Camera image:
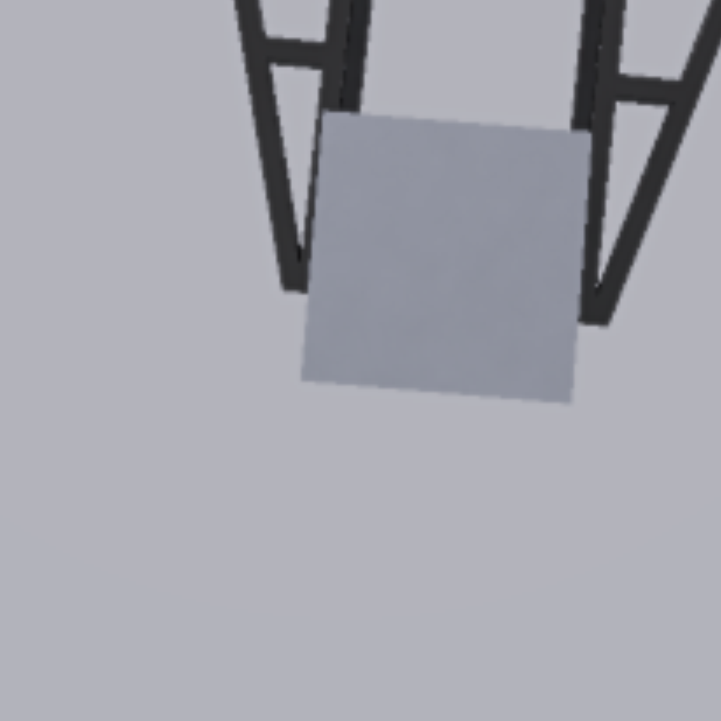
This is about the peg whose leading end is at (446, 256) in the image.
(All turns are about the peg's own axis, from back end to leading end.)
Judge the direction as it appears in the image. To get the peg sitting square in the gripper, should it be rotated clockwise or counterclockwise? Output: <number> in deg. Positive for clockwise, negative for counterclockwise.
2
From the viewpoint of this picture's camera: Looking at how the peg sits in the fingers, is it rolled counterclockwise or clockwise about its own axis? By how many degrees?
Counterclockwise, 2 degrees
